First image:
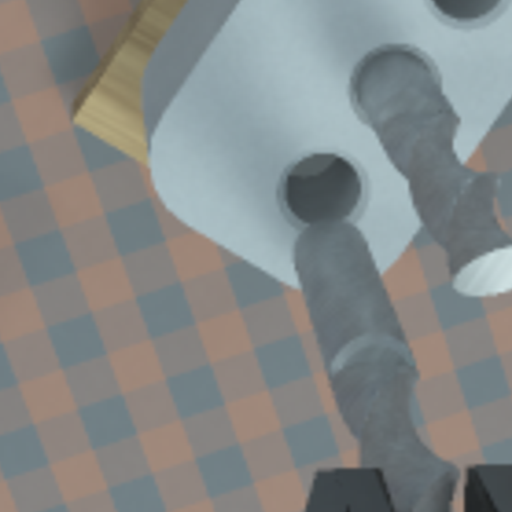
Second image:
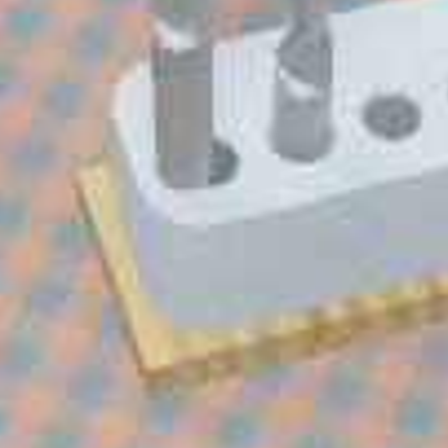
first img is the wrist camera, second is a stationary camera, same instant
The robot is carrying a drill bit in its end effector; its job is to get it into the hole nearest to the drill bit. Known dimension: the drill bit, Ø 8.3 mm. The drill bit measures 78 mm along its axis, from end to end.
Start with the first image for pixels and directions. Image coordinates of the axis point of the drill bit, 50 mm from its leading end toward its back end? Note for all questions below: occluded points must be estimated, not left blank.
(398, 446)
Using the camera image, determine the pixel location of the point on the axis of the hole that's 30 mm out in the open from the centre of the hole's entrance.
(359, 286)
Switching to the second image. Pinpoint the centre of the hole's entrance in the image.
(209, 158)
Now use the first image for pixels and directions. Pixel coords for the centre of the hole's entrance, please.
(323, 192)
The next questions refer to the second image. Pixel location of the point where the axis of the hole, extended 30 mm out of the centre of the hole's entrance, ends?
(207, 31)
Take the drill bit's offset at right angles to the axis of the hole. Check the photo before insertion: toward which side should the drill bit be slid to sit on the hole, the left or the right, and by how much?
The right, 3.5 mm
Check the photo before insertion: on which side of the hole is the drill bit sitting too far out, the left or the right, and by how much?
The left, 3.5 mm
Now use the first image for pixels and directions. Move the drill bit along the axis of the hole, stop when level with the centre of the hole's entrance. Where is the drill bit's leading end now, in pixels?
(325, 241)
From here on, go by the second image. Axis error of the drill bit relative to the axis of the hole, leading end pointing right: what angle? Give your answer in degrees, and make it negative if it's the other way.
0.2
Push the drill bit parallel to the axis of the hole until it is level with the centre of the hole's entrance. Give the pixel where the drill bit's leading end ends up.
(185, 184)
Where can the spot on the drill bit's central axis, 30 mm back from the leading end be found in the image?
(181, 44)
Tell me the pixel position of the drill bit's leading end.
(185, 170)
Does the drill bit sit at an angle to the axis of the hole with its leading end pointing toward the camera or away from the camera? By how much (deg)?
Away, 0.4 degrees
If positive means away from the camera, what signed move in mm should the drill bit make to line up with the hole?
+4.5 mm
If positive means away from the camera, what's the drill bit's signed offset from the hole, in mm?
-4.5 mm
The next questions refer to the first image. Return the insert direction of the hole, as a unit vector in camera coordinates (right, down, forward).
[-0.12, -0.24, 0.96]
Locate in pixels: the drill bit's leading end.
(329, 251)
